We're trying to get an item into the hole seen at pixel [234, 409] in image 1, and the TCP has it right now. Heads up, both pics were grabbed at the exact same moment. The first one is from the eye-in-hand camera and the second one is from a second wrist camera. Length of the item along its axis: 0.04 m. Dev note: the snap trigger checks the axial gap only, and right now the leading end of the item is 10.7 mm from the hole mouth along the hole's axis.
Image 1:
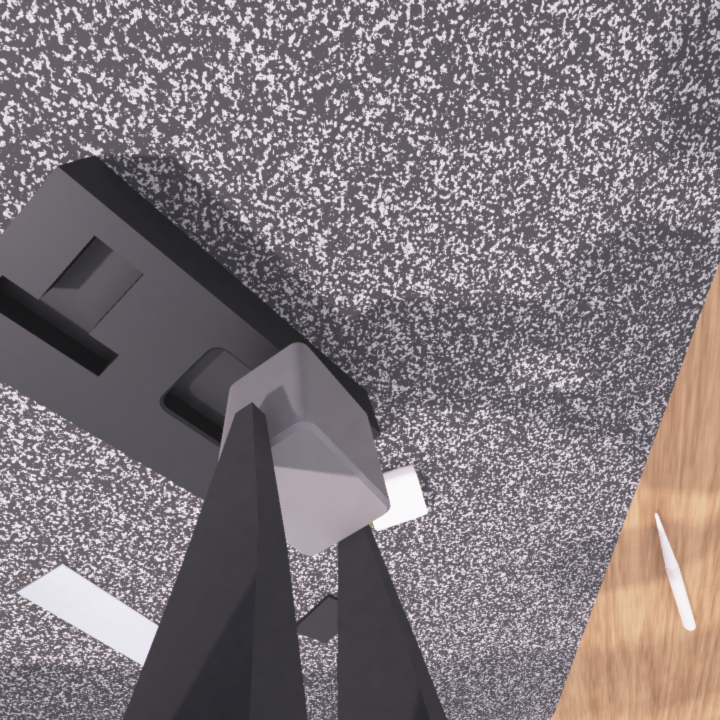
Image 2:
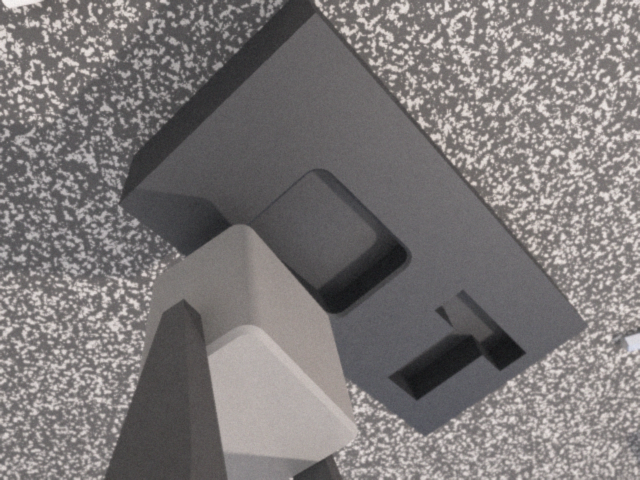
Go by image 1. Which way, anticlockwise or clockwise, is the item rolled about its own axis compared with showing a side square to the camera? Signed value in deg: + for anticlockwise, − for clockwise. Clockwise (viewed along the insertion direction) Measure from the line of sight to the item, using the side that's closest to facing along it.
34

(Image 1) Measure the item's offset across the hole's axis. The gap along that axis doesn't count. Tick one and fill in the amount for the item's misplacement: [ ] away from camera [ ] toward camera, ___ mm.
Toward camera, 9.1 mm

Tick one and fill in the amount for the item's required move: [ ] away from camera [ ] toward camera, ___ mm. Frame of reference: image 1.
Away from camera, 9.1 mm

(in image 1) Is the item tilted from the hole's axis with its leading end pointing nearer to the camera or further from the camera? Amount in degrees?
Nearer, 2°

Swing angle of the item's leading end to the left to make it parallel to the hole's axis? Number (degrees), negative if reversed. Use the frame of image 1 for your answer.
1

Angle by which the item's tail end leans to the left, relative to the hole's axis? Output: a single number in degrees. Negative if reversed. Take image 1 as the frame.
1

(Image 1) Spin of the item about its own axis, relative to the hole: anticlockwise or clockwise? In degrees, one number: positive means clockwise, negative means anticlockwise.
8

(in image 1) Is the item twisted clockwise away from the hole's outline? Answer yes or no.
Yes
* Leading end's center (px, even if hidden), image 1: (301, 403)
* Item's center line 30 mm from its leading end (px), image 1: (305, 469)
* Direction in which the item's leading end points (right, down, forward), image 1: [-0.14, -0.49, 0.86]
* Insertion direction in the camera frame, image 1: [-0.16, -0.46, 0.87]
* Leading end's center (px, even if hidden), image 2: (244, 301)
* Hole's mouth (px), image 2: (327, 249)
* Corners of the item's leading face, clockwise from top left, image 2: (154, 282), (241, 222), (327, 319), (246, 370)
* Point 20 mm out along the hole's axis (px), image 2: (339, 295)
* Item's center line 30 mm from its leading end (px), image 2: (250, 386)
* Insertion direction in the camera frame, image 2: [-0.13, -0.52, 0.84]
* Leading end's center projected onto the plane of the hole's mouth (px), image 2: (243, 277)
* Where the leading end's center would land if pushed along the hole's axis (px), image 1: (299, 386)

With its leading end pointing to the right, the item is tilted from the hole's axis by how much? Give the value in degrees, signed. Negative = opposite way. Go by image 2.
-1

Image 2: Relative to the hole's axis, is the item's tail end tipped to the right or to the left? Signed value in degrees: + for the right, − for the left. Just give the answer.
1

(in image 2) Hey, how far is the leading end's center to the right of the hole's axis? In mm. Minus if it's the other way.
-22.7

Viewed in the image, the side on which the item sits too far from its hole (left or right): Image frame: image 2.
Left
